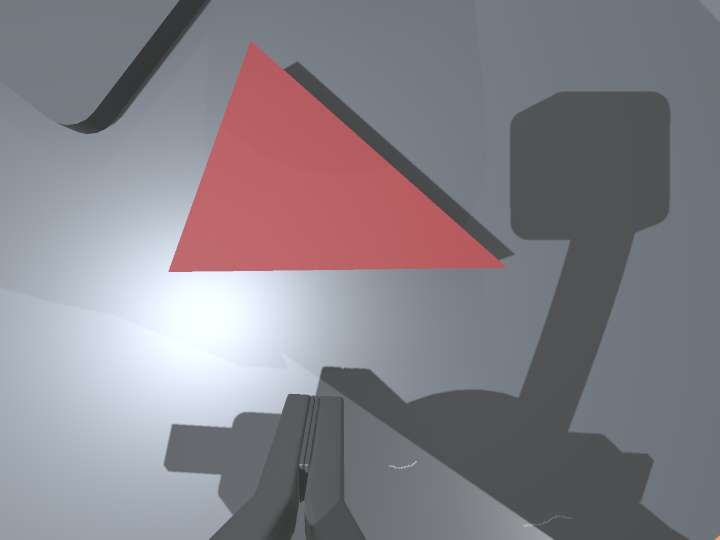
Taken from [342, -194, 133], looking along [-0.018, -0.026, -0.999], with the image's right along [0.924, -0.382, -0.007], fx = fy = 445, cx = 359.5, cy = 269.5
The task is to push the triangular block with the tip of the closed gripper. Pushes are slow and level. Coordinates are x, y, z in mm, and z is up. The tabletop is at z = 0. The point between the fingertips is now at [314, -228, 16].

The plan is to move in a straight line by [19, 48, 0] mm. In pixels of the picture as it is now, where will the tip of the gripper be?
[311, 219]

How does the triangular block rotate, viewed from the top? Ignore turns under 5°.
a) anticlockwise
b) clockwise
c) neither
c
